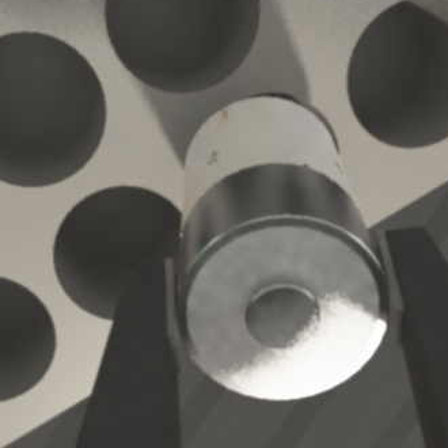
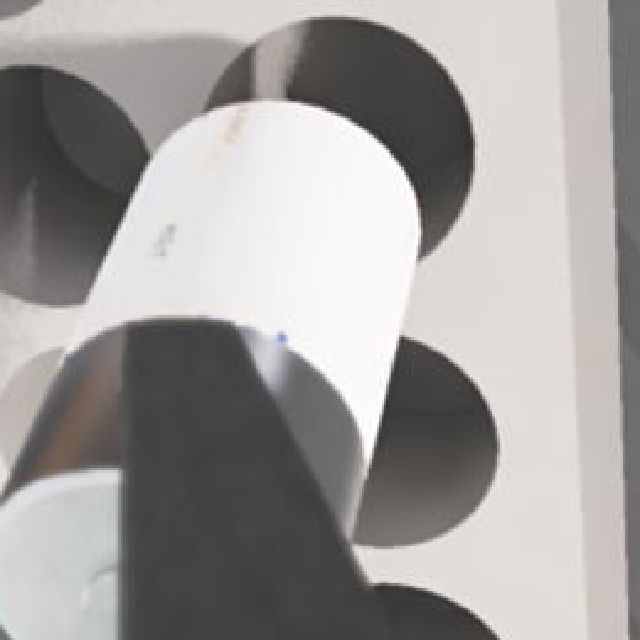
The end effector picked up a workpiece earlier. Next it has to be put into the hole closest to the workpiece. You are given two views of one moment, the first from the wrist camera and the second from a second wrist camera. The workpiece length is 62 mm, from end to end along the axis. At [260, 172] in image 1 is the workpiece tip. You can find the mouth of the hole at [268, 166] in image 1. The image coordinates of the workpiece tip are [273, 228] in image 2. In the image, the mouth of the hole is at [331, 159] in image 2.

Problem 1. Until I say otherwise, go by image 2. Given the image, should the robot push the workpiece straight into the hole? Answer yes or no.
No. Tilt the workpiece's rear end 6 degrees left and 11 degrees up in the image, pivoting on its tip. Move the workpiece 3 mm right and 4 mm up in the image. Then slide it straight in.
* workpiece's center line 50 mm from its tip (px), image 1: [277, 280]
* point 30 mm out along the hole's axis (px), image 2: [262, 258]
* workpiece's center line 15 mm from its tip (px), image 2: [247, 305]
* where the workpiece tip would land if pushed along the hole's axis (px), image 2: [302, 188]
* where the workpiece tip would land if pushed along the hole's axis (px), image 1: [248, 159]
